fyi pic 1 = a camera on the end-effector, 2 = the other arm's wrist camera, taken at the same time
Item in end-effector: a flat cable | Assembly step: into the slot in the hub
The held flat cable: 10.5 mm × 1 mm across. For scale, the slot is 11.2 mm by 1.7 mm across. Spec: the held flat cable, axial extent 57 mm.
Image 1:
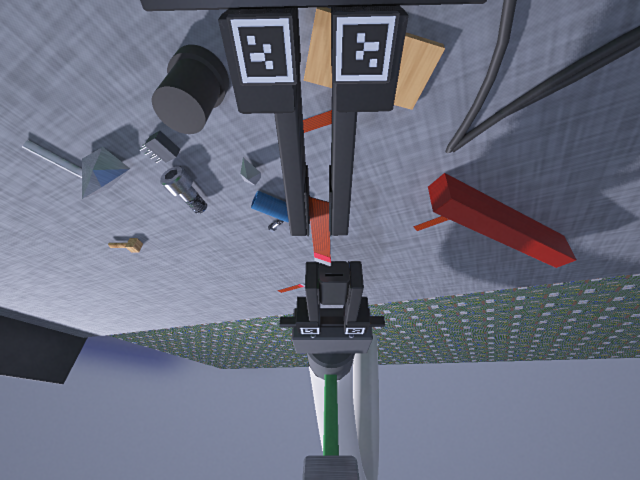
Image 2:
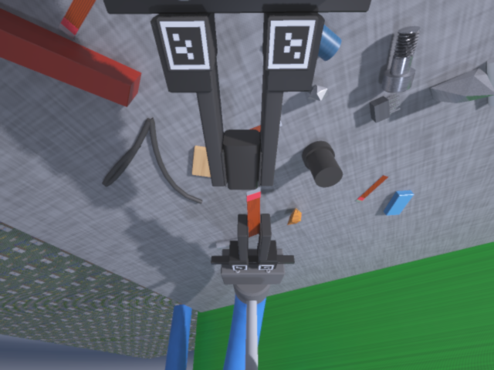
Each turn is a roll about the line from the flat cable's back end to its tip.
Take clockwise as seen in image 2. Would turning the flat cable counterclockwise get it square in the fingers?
No
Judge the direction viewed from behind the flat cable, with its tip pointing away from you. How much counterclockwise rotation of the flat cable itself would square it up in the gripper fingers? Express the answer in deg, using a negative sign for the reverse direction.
23
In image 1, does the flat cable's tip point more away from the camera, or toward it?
Away
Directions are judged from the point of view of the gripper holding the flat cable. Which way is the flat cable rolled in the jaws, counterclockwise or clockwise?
Clockwise
